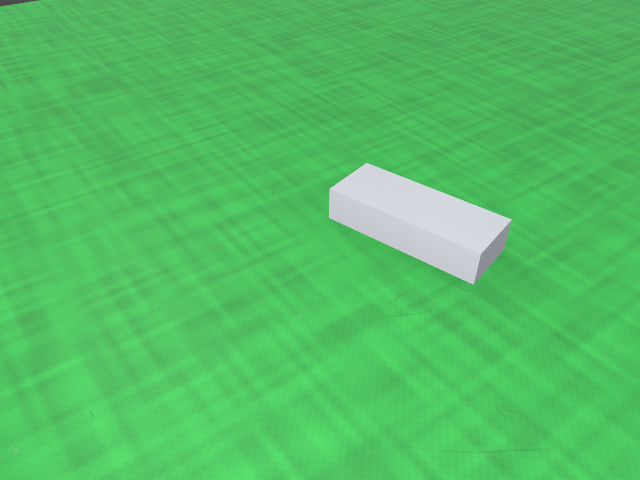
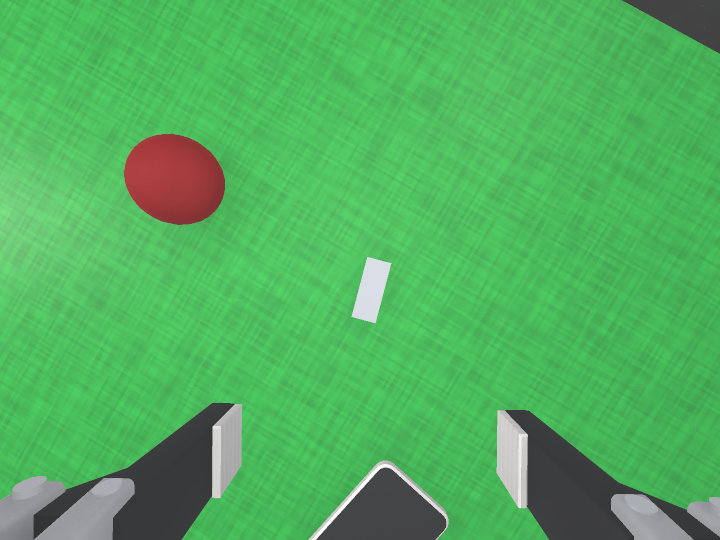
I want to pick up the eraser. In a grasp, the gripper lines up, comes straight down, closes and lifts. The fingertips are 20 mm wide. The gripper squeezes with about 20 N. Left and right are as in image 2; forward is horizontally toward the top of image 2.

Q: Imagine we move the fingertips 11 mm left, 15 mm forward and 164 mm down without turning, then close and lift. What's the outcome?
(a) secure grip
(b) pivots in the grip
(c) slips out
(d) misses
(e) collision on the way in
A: a

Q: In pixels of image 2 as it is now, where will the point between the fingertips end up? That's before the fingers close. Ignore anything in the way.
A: [356, 316]
